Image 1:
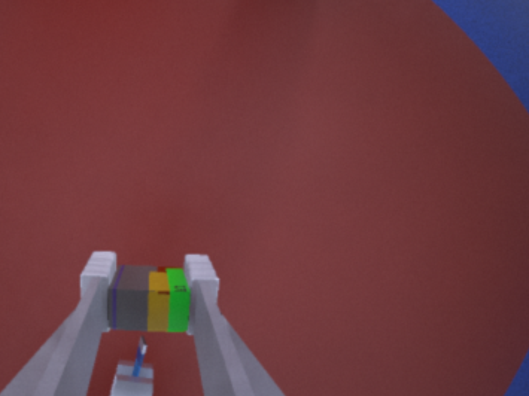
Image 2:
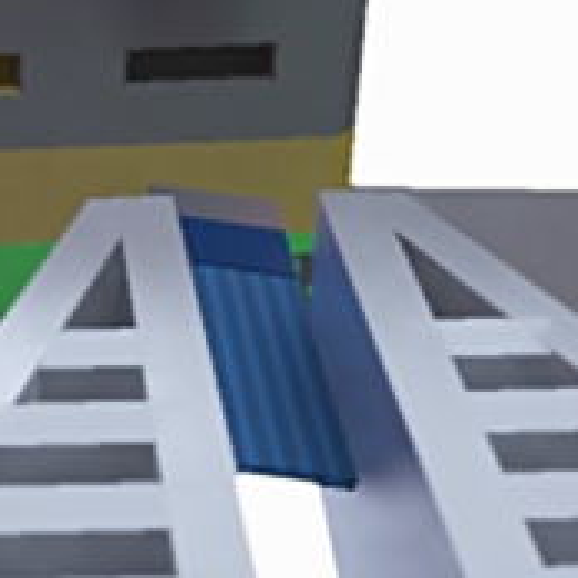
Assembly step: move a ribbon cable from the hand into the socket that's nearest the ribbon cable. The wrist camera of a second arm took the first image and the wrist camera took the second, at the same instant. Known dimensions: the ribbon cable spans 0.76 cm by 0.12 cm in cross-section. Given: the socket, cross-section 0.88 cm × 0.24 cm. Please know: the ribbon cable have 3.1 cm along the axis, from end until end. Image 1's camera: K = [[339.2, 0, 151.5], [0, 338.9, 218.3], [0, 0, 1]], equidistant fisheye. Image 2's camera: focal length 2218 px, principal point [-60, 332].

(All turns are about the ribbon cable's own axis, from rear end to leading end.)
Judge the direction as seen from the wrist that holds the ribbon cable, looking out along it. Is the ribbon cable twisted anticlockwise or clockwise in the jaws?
Clockwise
